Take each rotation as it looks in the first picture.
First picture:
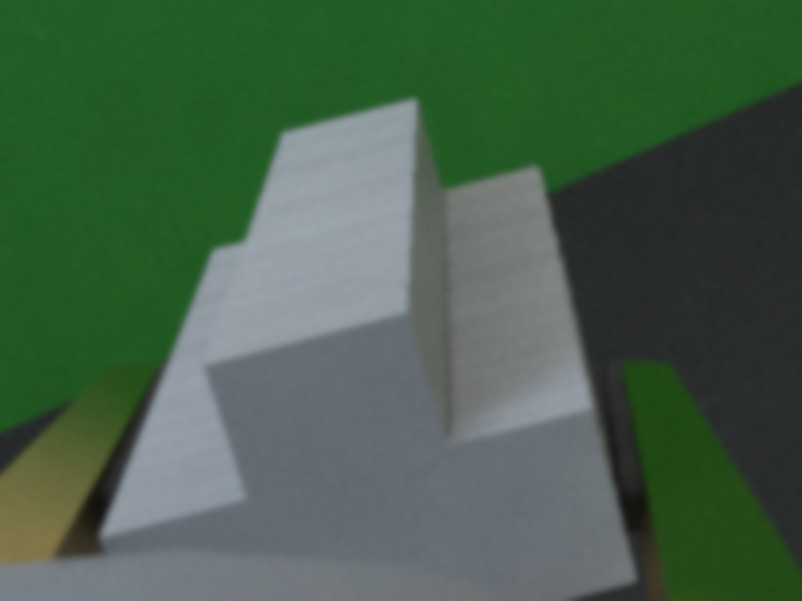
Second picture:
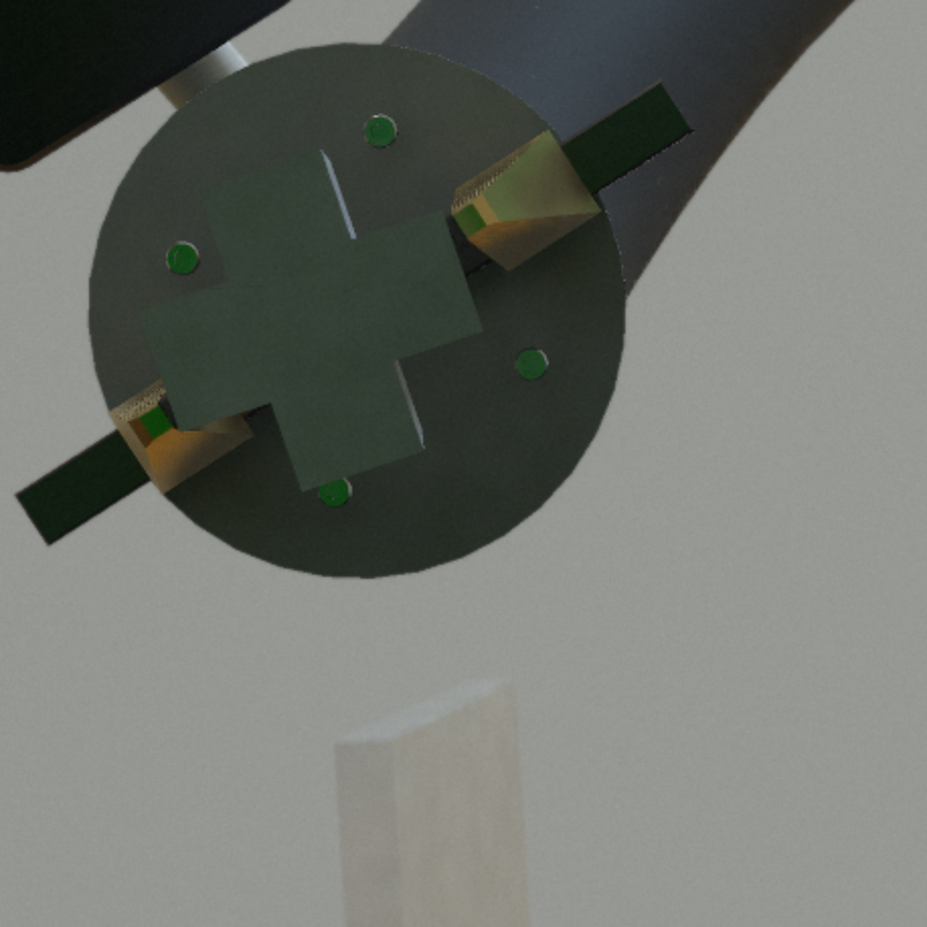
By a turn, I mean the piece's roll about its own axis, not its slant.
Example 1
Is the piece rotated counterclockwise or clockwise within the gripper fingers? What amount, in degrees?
14 degrees counterclockwise

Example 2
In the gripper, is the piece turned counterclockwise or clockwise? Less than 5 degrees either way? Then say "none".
counterclockwise
